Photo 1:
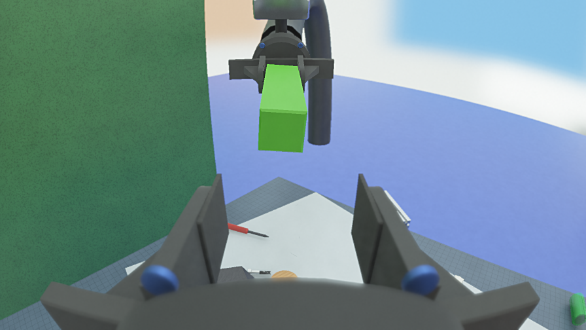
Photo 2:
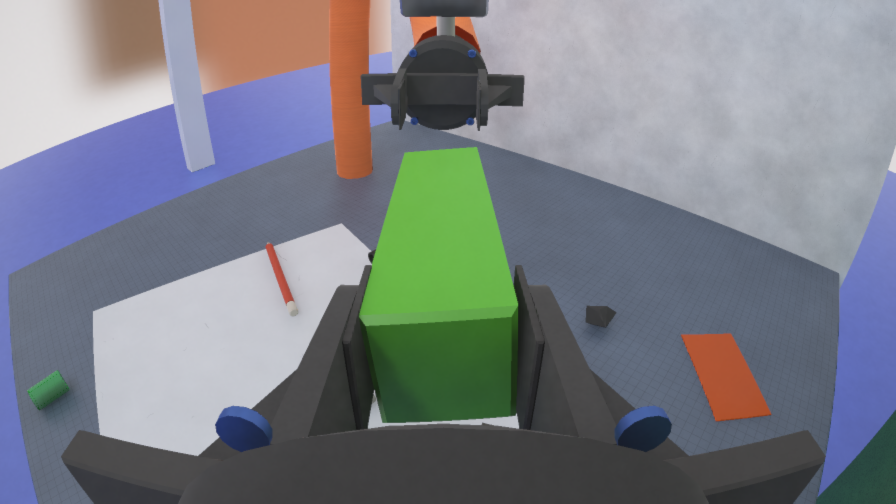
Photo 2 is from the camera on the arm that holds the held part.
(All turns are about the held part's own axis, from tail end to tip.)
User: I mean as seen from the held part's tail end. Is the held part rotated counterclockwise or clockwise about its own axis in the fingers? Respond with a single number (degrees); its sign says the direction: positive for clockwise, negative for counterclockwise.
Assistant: -4.5
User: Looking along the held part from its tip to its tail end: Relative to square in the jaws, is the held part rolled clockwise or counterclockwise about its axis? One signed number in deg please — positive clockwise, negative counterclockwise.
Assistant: 4.5
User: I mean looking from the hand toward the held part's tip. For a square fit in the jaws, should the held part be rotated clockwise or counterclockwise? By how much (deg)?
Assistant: 4.5 degrees clockwise
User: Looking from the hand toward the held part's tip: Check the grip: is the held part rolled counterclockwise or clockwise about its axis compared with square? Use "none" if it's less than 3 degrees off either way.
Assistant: Counterclockwise
